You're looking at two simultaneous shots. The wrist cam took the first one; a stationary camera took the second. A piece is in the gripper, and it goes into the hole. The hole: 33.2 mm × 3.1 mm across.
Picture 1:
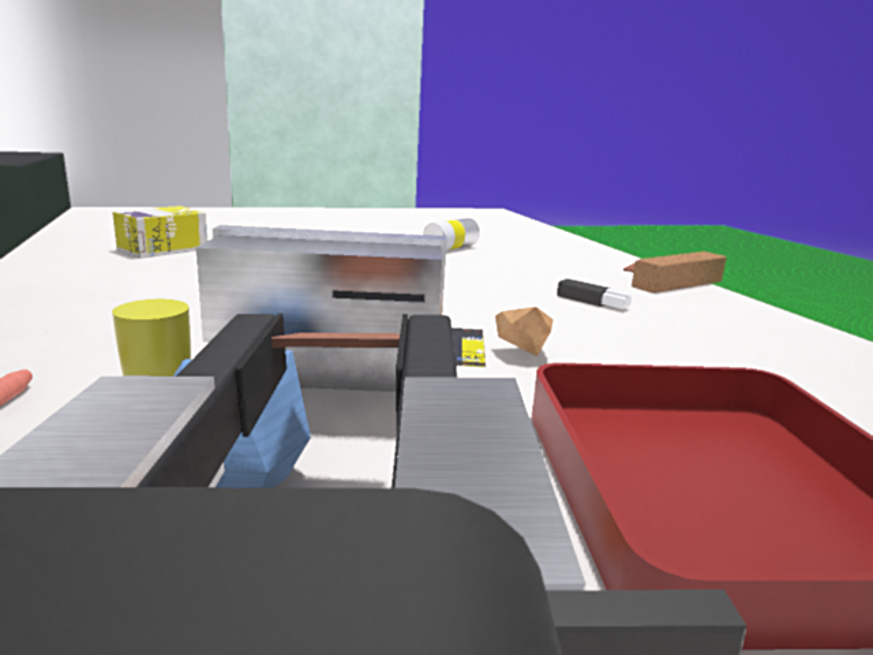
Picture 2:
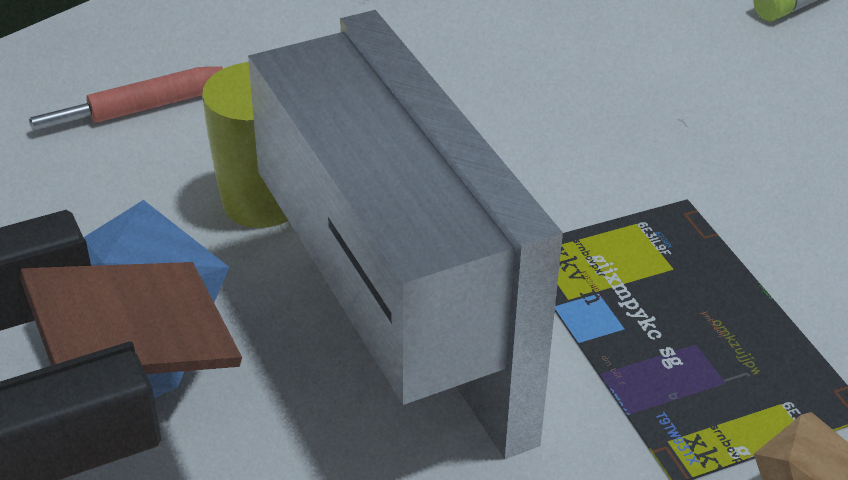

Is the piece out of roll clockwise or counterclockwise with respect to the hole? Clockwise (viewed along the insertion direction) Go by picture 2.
Counterclockwise
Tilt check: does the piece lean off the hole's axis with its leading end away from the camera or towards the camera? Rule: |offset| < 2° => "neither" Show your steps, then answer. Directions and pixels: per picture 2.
If it were straight, the piece would be seen about 80° from end-on
It's seen about 69° from end-on
Its rear end leans 80 - 69 = 11° towards the camera, so its leading end points away from the camera
So: Away
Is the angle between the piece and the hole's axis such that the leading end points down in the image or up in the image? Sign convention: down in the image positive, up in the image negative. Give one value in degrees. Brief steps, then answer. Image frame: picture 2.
Leading end at (216, 312)
30 mm back along its center line: (73, 320)
If it were straight, that would be at (74, 356)
The difference has a component of 34.6 px up in the image
At about 5.01 px/mm, that's 34.6 / 5.01 = 6.9 mm
Its rear end leans asin(6.9 / 30) = 13° that way, so its leading end points down in the image
So: 13
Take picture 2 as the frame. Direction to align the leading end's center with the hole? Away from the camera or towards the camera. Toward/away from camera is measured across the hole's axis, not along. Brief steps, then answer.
Picture 2: leading end at (216, 312), hole at (358, 268)
Picture 1: leading end at (354, 336), hole at (378, 296)
Let g be the gap along the axis, d the offset away from picture 2's camera, and s the offset downward in picture 2
s ≈ -0.2 mm
In picture 2 it looks 31.1 mm out along the axis: 0.96 g + 0.28 d = 31.1
In picture 1 it looks 14.3 mm out along the axis: 0.29 g + 0.82 d + 0.5 s = 14.3
Solving: g = 30.4 mm, d = 6.8 mm
So: Towards
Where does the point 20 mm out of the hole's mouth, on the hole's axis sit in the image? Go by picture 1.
(373, 313)
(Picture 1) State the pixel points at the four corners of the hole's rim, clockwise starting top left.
(332, 290), (425, 294), (424, 302), (332, 298)
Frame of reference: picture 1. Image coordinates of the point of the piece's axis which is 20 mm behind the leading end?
(345, 339)
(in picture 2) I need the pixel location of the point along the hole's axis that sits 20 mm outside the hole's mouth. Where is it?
(270, 296)
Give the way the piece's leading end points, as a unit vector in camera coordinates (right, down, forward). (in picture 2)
[0.87, -0.03, 0.50]
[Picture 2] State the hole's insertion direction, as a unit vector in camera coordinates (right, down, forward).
[0.90, -0.28, 0.33]
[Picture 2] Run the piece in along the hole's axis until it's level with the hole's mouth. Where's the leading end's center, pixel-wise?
(349, 270)
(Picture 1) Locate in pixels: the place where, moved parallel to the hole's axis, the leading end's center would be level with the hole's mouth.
(364, 308)
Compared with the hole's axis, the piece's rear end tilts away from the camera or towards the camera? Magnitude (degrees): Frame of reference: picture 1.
16° towards
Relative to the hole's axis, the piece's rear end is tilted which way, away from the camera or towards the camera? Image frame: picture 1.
Towards
